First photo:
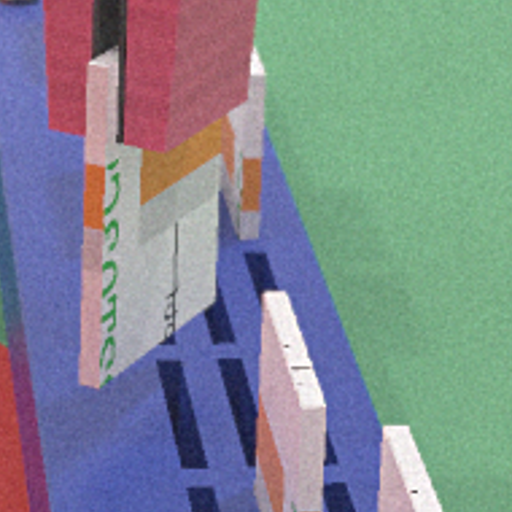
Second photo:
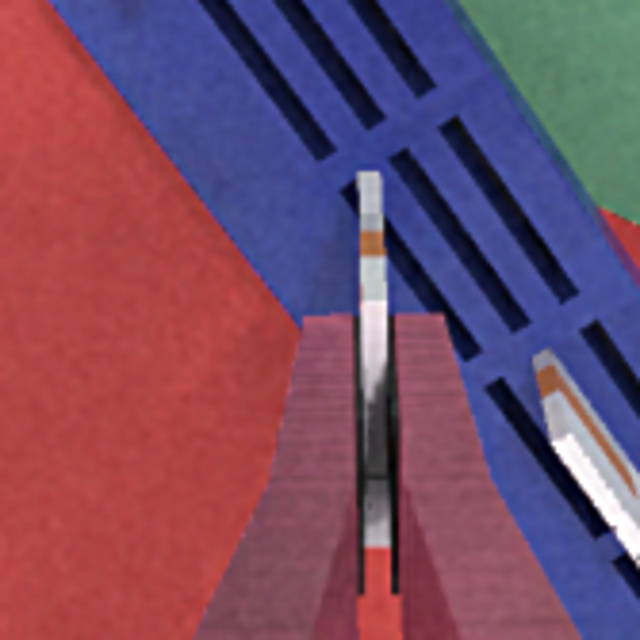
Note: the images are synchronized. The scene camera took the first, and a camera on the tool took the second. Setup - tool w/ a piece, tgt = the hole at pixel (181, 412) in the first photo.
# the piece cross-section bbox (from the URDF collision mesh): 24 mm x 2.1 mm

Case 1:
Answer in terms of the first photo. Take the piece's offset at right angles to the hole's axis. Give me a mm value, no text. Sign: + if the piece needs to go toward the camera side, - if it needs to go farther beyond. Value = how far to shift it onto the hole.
3.4
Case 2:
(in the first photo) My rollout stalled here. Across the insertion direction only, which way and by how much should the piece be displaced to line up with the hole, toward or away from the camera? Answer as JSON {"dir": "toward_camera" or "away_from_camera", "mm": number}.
{"dir": "toward_camera", "mm": 3.4}
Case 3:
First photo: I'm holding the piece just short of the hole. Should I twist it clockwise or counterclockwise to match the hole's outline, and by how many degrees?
Counterclockwise, 33 degrees.
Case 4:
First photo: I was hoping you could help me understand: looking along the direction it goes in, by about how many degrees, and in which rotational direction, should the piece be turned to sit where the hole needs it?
33° counterclockwise
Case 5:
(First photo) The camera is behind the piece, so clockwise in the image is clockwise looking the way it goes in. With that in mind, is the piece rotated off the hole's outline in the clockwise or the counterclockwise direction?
It's rotated off in the clockwise direction.
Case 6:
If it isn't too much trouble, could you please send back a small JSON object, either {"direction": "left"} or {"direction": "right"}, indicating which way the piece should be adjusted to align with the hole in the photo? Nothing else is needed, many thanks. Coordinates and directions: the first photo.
{"direction": "right"}
